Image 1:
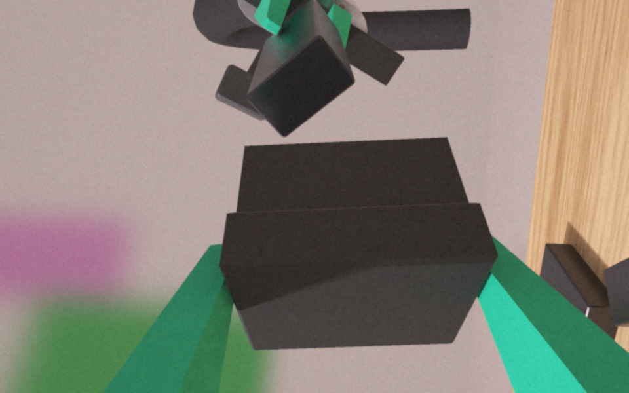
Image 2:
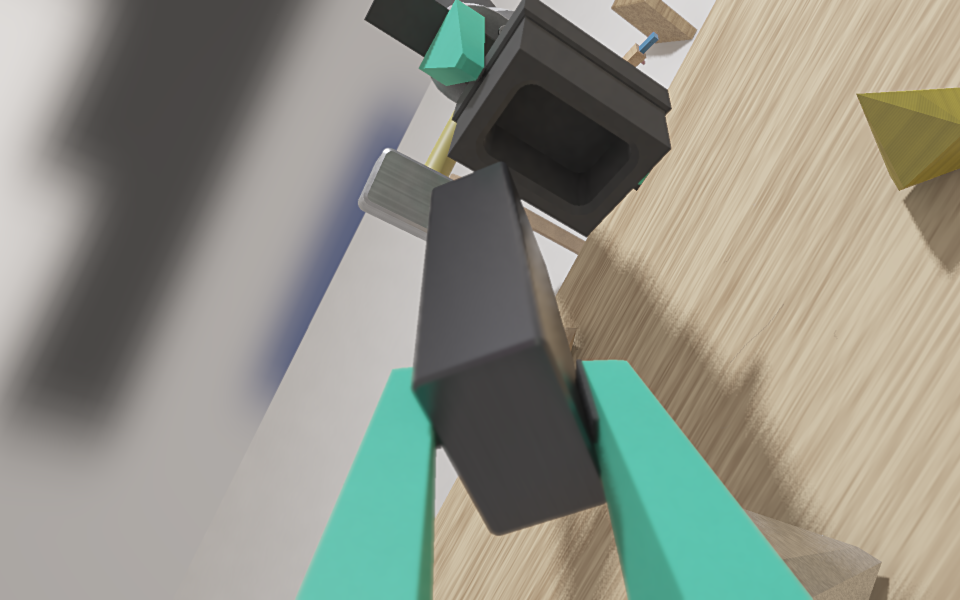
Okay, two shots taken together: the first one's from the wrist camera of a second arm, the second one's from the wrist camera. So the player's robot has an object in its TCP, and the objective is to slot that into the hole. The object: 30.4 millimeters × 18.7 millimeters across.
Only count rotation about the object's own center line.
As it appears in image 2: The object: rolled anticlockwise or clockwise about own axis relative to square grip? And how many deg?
anticlockwise, 21°
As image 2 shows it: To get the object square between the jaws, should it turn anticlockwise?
no
